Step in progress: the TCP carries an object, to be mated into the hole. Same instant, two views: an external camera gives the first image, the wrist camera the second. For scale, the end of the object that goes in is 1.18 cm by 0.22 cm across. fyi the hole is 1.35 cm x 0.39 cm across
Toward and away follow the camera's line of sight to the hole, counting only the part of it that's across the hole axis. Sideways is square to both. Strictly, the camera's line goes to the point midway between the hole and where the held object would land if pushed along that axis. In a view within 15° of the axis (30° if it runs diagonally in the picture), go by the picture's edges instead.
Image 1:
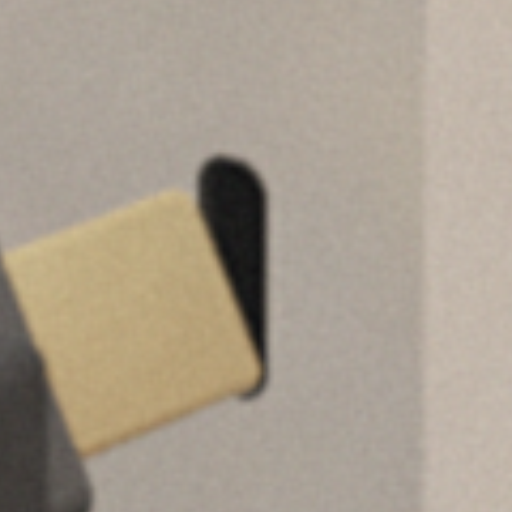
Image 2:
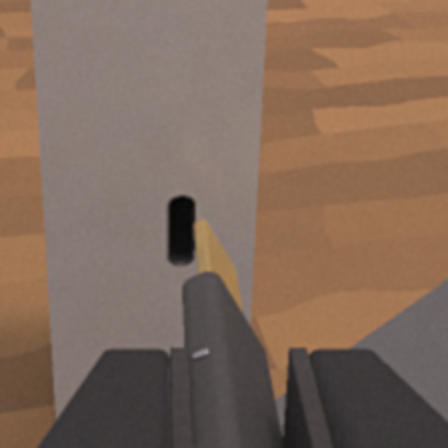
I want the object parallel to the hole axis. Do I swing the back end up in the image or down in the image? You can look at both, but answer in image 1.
down
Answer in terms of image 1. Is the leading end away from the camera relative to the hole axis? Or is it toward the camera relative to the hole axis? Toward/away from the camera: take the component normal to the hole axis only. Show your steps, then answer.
Image 1: leading end at (212, 288), hole at (232, 278)
Image 2: leading end at (215, 246), hole at (181, 231)
Let g be the gap along the axis, d the offset away from image 1's camera, and s the offset downward in image 1
s ≈ 0.0 mm
In image 1 it looks 1.3 mm out along the axis: 0.65 g + 0.76 d = 1.3
In image 2 it looks 5.2 mm across the axis (right is positive): -0.9 d + 0.43 s = 5.2
Solving: g = 8.8 mm, d = -5.8 mm
Final answer: toward
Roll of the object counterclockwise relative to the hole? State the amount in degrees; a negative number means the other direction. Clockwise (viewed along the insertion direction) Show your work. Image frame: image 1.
Across its leading end, its midline runs from (175, 194) to (249, 383)
Matched to the hole, that would run from (213, 192) to (211, 384)
So it's rolled about 28° counterclockwise
Final answer: 28
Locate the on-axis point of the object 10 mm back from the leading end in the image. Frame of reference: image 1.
(98, 335)
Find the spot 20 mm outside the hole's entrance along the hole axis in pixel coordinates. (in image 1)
(20, 381)
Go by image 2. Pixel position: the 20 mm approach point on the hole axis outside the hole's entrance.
(191, 310)
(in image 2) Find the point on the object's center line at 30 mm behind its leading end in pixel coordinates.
(233, 390)
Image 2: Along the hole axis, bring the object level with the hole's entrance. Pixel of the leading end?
(209, 216)
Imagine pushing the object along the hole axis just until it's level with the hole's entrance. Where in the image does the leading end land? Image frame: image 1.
(302, 244)
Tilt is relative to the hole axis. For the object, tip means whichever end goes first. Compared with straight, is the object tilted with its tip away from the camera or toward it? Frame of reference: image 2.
It's tilted with its tip away from the camera.
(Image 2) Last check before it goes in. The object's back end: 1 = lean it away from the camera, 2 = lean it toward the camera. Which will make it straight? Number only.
1
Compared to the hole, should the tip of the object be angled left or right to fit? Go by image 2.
Left.
